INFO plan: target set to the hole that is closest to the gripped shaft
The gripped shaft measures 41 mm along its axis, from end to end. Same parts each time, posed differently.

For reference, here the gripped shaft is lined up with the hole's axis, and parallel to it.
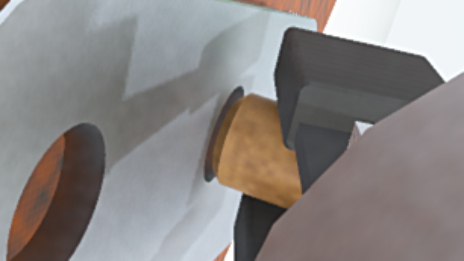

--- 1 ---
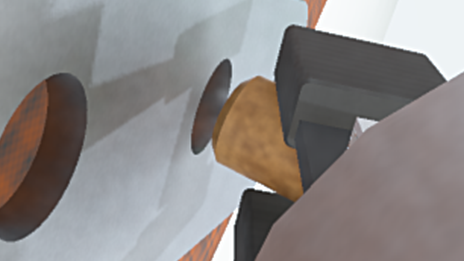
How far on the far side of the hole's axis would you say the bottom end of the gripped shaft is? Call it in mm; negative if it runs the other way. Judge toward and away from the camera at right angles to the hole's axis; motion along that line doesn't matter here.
0.1
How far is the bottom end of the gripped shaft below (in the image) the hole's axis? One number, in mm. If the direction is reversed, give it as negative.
0.3
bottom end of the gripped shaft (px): (230, 115)

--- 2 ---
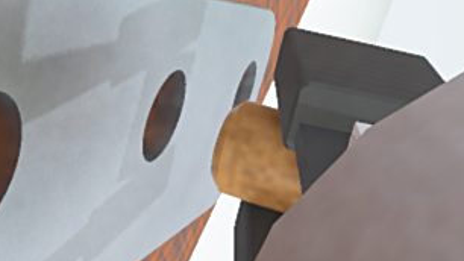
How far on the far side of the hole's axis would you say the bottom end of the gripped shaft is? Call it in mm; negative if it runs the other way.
-1.9
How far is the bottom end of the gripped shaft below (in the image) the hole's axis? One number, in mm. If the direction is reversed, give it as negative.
1.0
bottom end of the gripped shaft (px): (225, 143)

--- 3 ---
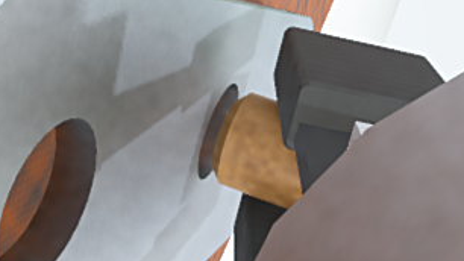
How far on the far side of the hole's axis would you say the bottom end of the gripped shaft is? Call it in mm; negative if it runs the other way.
0.0
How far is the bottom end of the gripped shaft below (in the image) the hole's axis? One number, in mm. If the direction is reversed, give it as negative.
0.0
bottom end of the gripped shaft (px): (227, 135)

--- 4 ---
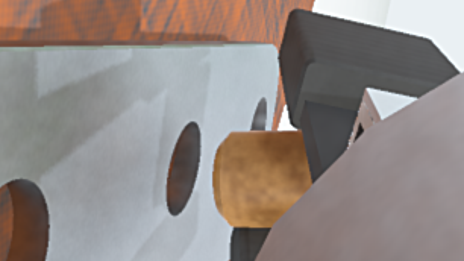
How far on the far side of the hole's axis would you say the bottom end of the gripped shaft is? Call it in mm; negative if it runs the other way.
-2.4
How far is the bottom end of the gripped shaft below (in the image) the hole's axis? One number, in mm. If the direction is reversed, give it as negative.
0.3
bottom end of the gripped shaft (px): (223, 179)

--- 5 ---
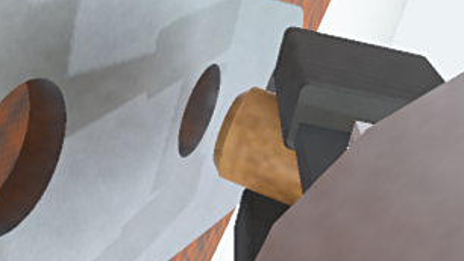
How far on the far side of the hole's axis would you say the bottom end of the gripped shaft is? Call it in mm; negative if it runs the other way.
-2.7
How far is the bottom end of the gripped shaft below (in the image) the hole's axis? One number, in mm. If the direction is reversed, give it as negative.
1.2
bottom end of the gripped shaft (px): (228, 128)

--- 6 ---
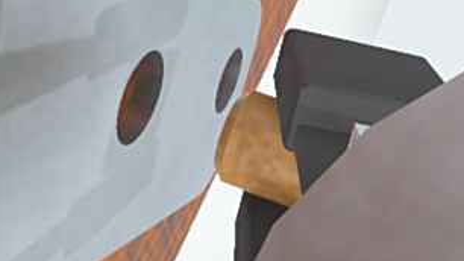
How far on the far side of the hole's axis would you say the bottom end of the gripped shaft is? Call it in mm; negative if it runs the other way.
1.6
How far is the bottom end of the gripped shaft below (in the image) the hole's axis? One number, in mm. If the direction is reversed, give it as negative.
0.5
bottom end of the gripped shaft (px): (228, 132)

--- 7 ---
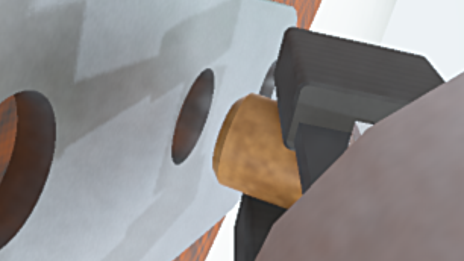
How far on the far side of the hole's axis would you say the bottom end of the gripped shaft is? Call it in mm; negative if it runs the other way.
1.6
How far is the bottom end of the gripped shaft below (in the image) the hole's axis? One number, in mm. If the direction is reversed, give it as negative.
1.1
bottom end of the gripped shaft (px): (227, 135)
